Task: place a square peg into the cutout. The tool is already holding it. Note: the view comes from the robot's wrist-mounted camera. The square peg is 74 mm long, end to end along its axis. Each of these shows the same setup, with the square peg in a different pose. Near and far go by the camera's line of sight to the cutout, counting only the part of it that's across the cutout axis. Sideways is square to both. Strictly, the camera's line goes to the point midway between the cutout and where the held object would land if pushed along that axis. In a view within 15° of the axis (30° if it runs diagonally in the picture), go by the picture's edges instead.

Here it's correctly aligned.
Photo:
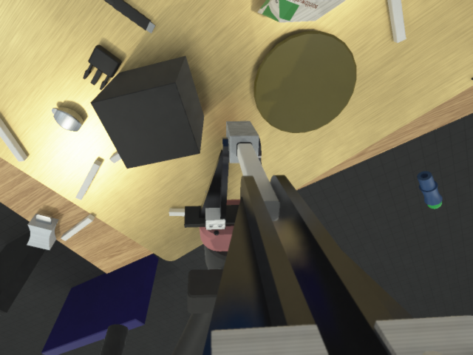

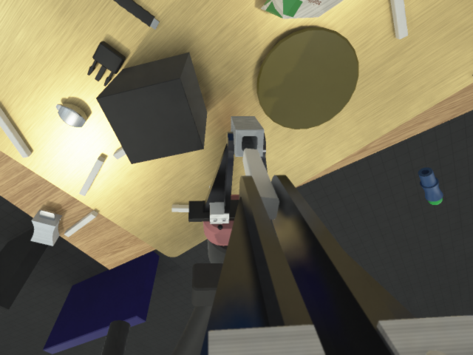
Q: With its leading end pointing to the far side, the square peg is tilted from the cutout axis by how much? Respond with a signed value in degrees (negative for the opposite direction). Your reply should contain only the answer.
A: 5
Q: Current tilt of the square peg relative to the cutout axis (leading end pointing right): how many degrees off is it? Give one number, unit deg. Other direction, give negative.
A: 1
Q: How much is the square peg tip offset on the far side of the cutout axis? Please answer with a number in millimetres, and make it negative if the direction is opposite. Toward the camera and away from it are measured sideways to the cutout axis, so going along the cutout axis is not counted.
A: 5.7
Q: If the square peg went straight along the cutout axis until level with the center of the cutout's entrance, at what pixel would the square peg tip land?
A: (249, 152)

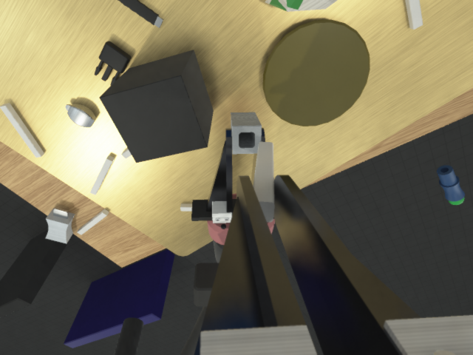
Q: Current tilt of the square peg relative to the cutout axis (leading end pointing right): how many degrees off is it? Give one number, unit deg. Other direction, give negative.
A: 8
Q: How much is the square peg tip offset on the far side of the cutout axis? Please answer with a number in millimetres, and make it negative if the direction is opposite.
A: 9.0
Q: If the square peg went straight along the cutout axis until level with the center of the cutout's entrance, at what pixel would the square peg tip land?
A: (265, 148)

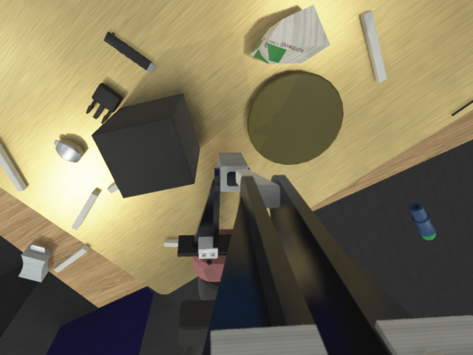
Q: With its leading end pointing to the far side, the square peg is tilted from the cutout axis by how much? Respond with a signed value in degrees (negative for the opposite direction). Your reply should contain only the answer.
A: 10
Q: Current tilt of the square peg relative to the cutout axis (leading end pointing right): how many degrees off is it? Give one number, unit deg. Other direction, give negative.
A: -4
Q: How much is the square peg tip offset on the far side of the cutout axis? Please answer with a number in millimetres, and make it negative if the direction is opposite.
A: -1.5
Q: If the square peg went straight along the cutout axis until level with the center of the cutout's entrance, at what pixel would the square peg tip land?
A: (241, 174)

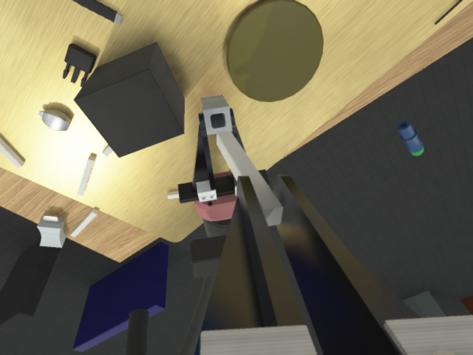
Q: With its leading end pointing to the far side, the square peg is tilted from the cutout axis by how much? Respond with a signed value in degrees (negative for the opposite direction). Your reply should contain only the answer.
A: -9
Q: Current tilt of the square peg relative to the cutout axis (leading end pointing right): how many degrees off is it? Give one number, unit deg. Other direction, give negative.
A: -6
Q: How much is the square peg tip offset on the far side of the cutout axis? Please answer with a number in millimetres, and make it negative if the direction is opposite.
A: 2.6
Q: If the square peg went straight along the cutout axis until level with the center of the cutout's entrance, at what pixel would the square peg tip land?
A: (219, 124)

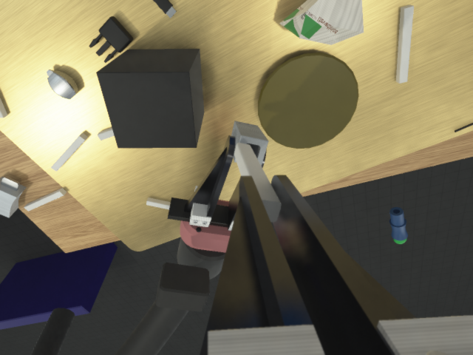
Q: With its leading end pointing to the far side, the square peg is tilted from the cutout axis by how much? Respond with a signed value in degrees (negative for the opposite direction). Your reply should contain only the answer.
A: 0
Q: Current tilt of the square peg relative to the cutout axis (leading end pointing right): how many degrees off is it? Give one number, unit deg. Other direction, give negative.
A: -1
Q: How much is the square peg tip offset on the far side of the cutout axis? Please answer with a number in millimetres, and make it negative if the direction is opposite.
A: -3.6
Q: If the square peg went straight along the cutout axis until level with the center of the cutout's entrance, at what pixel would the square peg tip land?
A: (242, 149)

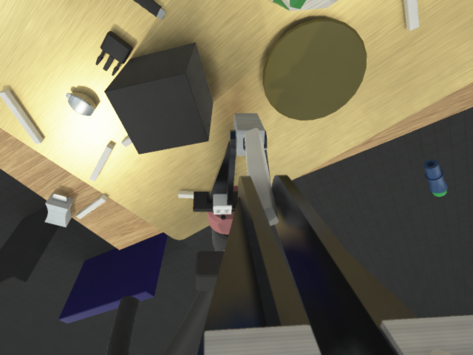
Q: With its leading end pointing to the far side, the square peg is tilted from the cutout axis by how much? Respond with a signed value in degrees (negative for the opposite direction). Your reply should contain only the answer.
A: -4
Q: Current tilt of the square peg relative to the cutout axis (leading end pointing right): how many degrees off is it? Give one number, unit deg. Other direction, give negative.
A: 4
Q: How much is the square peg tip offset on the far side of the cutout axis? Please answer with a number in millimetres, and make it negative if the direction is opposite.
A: -8.9
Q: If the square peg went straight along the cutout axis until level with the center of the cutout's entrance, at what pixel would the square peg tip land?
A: (251, 129)

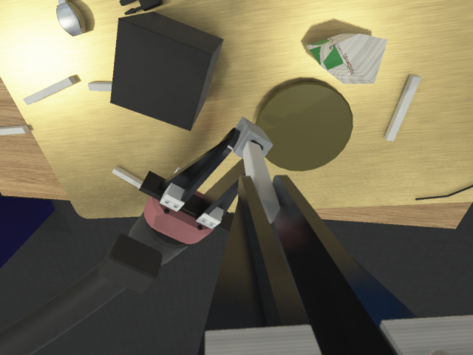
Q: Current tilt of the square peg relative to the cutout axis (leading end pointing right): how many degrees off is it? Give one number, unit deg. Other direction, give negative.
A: 4
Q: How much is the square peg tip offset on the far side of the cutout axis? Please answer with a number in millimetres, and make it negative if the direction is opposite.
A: -1.2
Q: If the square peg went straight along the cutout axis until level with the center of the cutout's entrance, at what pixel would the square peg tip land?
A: (251, 148)
